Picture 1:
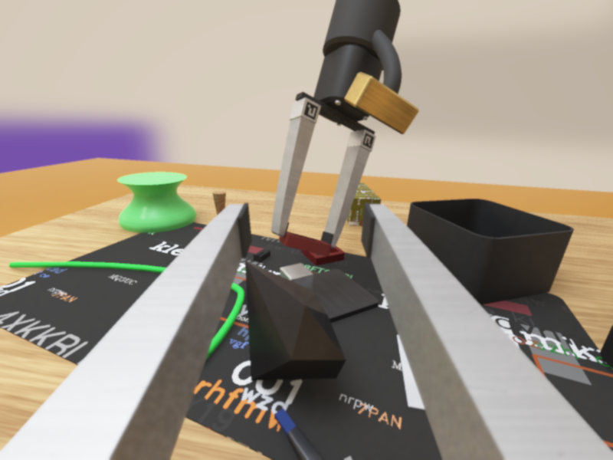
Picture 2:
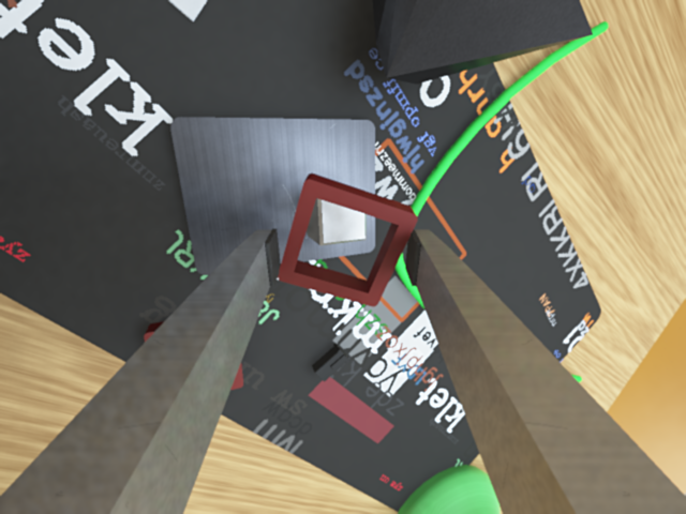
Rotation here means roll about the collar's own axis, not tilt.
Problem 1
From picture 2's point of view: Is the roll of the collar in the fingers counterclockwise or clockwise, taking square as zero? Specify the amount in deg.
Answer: Clockwise, 19 deg
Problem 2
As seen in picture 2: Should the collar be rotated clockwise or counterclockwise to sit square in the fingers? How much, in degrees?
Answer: Counterclockwise, 19 deg
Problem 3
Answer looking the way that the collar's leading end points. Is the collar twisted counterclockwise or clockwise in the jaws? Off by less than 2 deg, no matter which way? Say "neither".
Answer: Clockwise
